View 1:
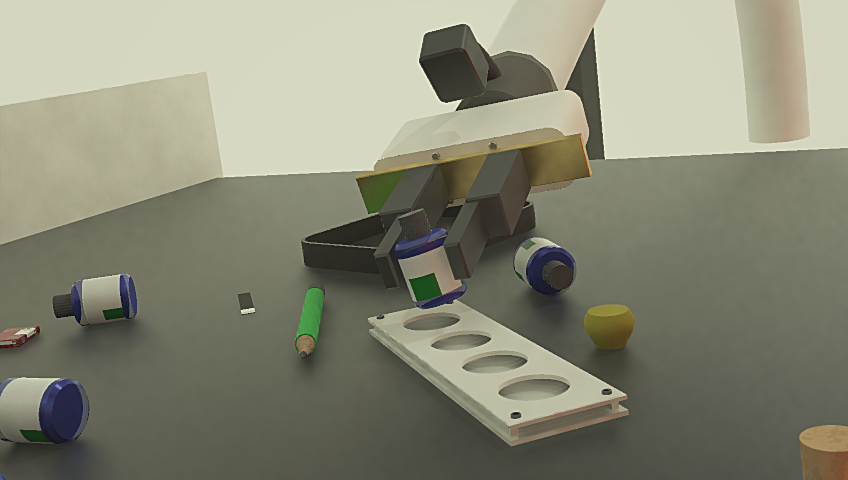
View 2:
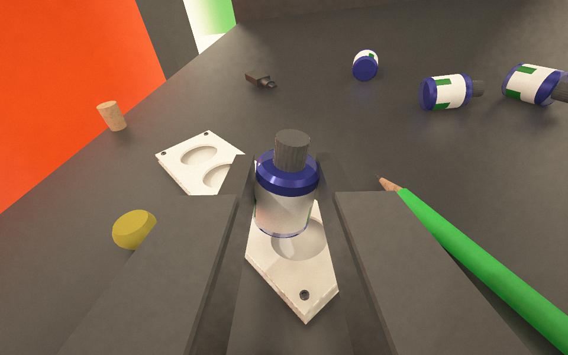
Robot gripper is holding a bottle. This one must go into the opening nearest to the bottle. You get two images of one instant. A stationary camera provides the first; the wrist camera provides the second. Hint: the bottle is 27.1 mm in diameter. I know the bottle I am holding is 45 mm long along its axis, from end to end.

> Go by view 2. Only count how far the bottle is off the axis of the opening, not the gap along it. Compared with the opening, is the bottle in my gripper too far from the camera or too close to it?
It's too far from the camera.
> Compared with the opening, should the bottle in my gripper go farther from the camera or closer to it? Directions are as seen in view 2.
It should go closer to the camera.
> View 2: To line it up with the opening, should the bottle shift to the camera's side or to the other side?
the camera's side
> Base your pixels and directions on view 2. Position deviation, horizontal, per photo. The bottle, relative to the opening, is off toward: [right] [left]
Left
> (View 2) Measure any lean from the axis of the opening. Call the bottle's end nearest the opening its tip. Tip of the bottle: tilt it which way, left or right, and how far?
14° to the right
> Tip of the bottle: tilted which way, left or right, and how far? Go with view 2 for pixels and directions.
14° to the left
